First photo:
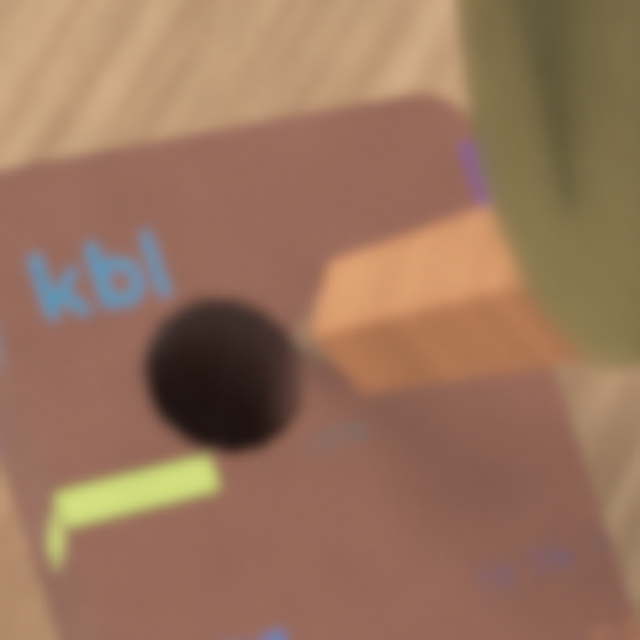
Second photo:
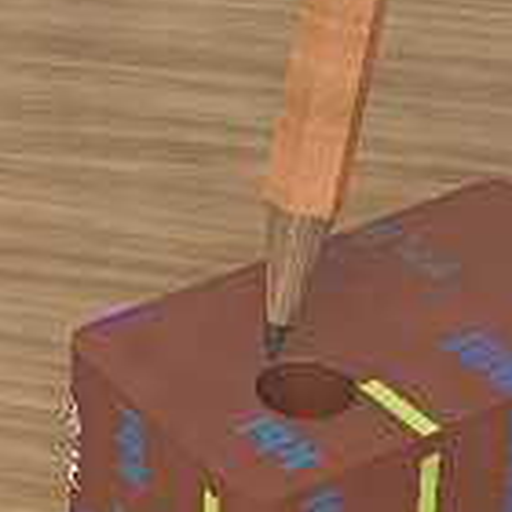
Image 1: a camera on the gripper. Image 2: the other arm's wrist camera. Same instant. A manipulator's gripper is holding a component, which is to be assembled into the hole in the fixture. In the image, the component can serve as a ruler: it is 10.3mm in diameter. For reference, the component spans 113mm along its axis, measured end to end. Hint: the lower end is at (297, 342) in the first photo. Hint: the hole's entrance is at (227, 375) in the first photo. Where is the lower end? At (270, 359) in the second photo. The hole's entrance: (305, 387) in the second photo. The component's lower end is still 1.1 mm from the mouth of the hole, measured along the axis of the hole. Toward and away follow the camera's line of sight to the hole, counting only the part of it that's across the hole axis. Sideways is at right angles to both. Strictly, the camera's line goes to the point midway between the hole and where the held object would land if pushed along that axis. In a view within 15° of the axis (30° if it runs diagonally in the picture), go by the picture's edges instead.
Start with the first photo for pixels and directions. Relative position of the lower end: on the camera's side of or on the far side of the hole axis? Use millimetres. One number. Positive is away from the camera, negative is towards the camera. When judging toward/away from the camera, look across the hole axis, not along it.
+4.6

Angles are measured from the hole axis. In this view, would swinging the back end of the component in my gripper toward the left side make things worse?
No

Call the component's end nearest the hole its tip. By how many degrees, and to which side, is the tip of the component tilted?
12.1° to the left

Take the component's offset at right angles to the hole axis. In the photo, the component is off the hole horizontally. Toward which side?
The right side

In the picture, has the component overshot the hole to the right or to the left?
It has overshot to the right.

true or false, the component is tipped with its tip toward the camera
false

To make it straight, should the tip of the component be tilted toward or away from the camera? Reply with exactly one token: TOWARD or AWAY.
TOWARD
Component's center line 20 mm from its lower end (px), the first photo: (378, 322)
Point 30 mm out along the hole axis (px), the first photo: (282, 241)
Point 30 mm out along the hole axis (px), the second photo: (316, 171)
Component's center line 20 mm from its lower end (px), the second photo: (301, 207)
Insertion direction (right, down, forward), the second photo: [-0.01, 0.94, 0.35]
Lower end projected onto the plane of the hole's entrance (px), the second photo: (269, 367)
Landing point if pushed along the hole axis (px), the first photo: (295, 346)
